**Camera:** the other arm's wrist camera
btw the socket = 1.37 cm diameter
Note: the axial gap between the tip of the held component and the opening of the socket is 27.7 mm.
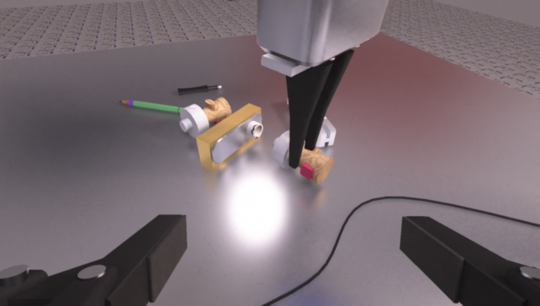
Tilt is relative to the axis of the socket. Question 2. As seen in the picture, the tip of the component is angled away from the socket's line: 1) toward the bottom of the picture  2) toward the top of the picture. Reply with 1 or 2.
2

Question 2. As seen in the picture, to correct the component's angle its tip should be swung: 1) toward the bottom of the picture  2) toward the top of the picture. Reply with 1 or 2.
1

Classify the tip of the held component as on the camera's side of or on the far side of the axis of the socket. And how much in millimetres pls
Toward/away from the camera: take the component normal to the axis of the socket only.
Can't tell exactly from this view: probably between 11.0 mm to the camera's side and 1.0 mm to the camera's side. I'd look again from closer, or from another side.

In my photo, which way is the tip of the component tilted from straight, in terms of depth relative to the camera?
Away from the camera
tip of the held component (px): (276, 142)
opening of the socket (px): (258, 131)
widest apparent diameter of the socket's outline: 13 px
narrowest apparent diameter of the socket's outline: 6 px
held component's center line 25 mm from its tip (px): (296, 154)
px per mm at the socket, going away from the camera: 0.4
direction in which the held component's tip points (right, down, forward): [-0.75, -0.46, 0.47]
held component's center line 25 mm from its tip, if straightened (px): (297, 152)
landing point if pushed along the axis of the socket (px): (255, 133)
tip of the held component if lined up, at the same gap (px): (279, 141)
